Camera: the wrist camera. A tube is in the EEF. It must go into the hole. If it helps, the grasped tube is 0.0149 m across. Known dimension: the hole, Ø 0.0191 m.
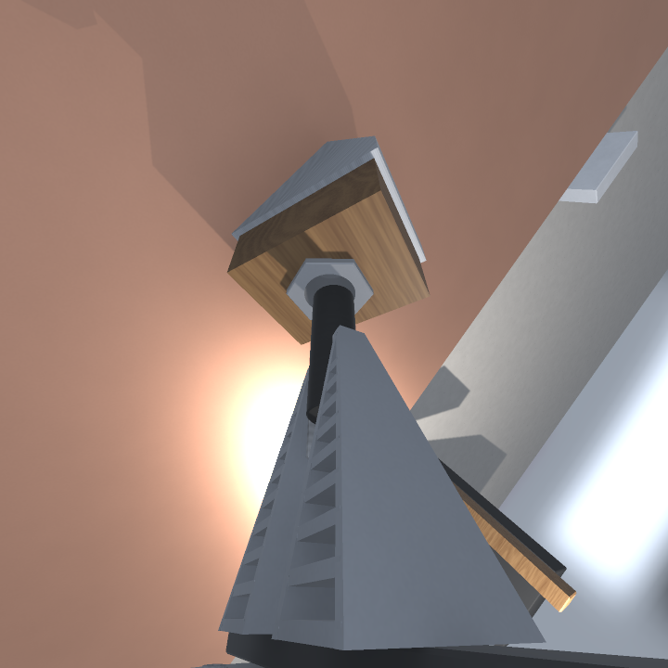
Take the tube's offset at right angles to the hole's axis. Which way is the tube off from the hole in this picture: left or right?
right
